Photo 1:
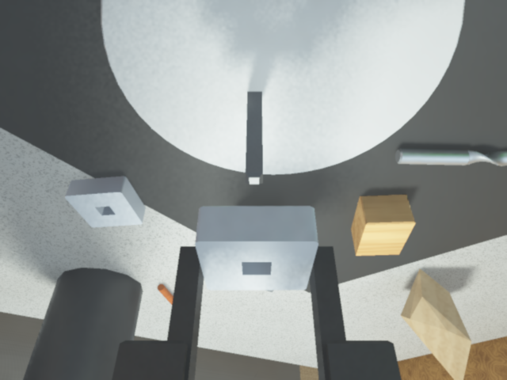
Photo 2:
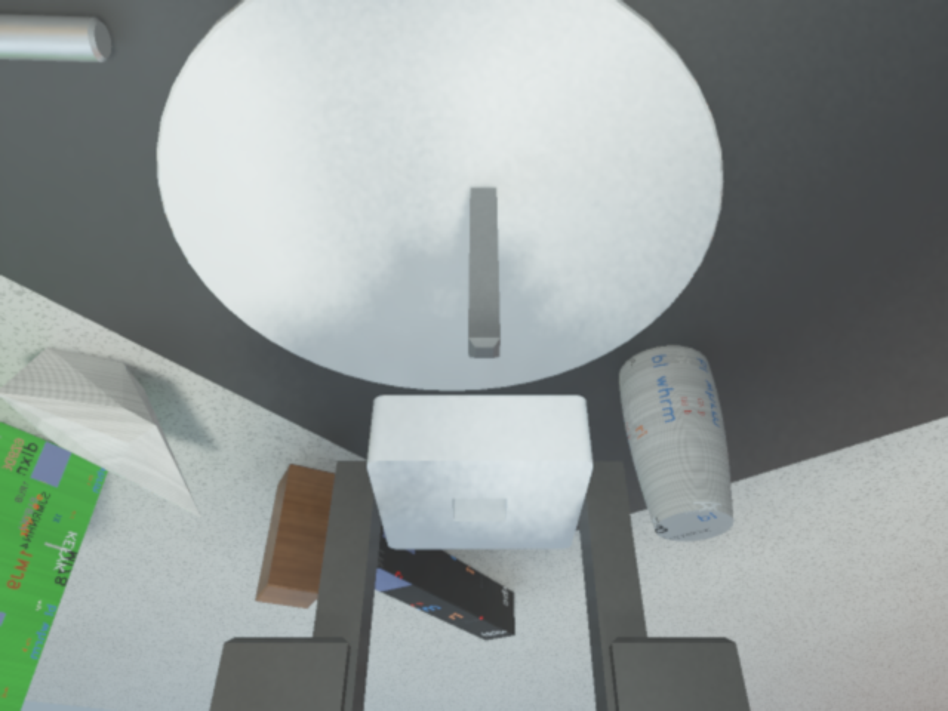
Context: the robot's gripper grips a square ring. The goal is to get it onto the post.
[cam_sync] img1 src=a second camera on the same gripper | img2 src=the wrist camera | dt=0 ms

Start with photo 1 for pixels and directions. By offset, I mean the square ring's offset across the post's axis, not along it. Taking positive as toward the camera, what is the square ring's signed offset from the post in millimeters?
-0.9 mm
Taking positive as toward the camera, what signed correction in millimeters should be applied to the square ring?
+0.9 mm
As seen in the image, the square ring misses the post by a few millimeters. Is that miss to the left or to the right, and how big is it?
To the right, 0.8 mm
